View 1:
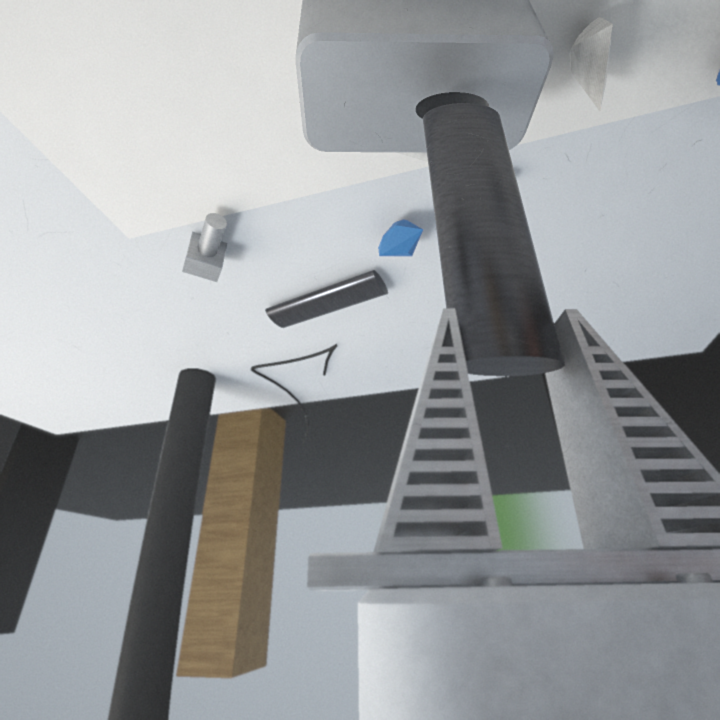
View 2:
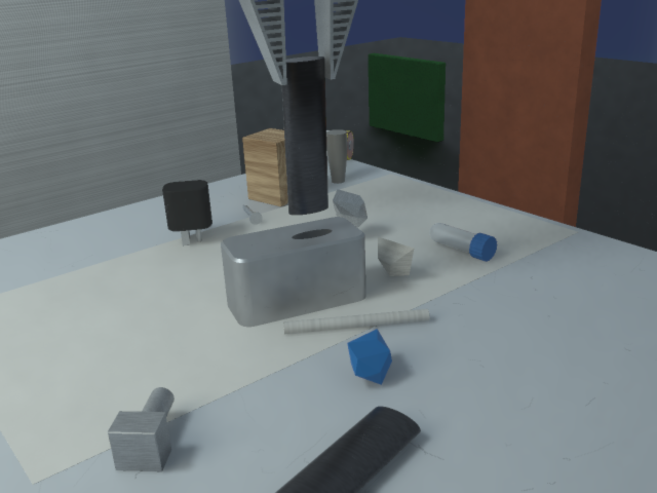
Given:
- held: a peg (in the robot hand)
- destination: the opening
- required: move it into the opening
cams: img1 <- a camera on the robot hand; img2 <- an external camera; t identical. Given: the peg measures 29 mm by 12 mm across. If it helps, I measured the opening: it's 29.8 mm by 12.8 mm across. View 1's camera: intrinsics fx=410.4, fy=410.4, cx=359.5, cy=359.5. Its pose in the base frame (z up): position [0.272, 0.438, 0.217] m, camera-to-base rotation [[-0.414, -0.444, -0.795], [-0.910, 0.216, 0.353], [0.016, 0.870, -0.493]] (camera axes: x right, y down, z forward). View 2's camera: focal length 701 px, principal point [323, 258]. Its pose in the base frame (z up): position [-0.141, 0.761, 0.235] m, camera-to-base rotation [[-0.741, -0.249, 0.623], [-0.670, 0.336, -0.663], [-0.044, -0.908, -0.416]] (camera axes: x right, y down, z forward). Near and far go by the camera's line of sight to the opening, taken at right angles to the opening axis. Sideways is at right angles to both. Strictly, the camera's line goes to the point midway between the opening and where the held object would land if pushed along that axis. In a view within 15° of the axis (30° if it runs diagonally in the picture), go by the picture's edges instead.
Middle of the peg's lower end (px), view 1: [461, 119]
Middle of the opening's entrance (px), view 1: [452, 109]
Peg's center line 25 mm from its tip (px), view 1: [470, 165]
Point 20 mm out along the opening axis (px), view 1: [459, 139]
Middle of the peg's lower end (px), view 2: [308, 210]
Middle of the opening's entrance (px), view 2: [312, 234]
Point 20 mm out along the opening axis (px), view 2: [310, 206]
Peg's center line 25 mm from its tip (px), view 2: [307, 176]
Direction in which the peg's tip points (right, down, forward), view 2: [0.03, 0.89, 0.46]
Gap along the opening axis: 15.8 mm
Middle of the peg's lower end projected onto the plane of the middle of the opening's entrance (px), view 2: [309, 231]
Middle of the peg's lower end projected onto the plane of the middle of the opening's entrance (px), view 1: [455, 95]

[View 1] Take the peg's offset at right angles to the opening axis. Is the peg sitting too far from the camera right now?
No

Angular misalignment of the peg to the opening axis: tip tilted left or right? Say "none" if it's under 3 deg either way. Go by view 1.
none

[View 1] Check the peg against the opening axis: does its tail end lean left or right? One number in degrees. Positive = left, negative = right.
1
